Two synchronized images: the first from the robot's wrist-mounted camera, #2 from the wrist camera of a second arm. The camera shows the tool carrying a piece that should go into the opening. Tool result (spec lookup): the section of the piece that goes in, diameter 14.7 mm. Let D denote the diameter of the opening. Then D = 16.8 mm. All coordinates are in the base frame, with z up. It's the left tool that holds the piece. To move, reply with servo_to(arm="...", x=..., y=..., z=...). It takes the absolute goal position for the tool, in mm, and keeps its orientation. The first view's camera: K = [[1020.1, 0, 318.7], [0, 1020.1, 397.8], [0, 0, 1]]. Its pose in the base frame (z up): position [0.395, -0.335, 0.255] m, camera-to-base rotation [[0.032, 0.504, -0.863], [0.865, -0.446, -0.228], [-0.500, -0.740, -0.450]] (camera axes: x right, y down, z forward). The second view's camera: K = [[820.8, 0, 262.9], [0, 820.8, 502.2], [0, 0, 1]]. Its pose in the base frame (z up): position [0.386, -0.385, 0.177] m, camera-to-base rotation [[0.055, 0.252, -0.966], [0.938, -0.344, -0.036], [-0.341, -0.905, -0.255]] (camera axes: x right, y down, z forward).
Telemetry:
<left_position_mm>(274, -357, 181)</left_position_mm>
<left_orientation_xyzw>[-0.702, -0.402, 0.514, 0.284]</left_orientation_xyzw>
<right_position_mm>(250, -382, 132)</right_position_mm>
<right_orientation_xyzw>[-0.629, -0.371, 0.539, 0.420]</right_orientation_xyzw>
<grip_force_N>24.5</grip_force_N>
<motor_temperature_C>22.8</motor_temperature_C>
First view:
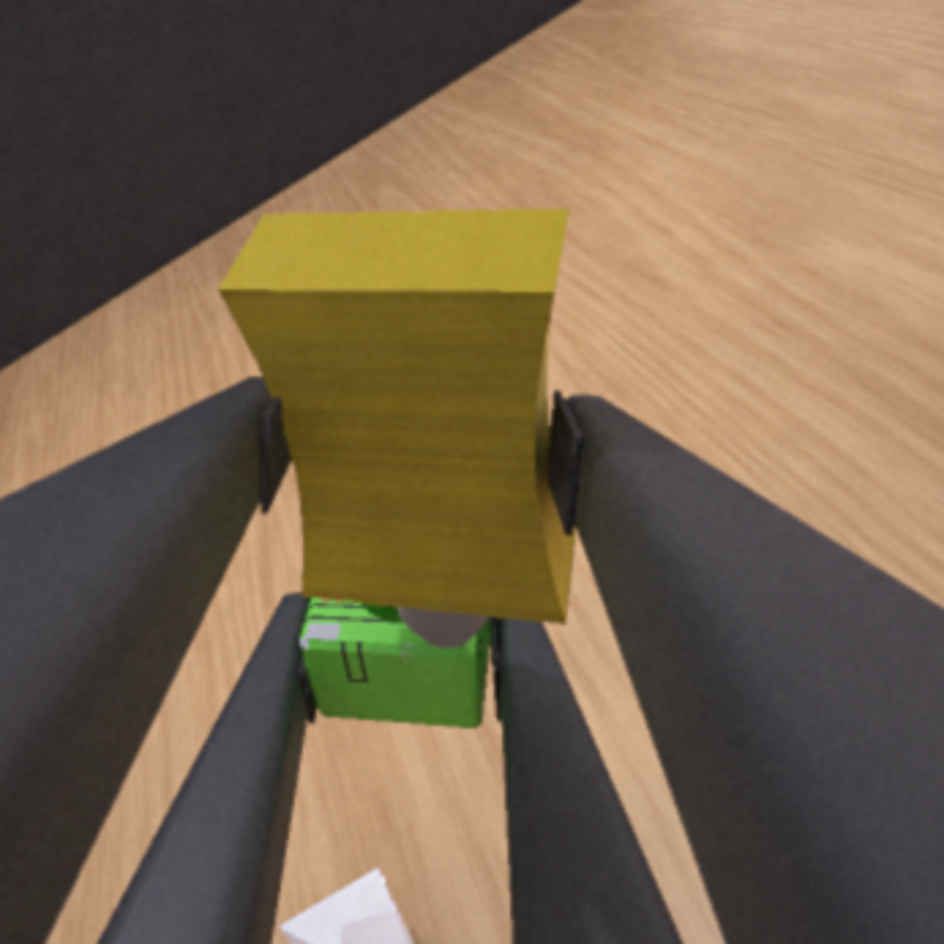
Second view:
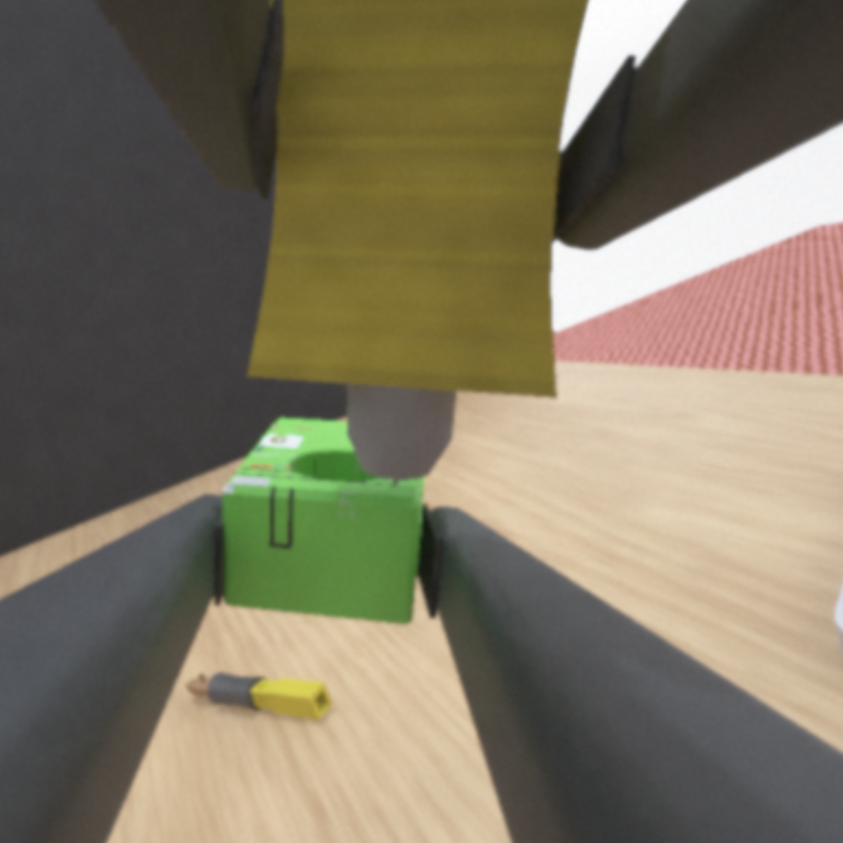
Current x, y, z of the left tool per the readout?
(274, -357, 181)
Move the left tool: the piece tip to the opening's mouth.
servo_to(arm="left", x=261, y=-363, z=181)
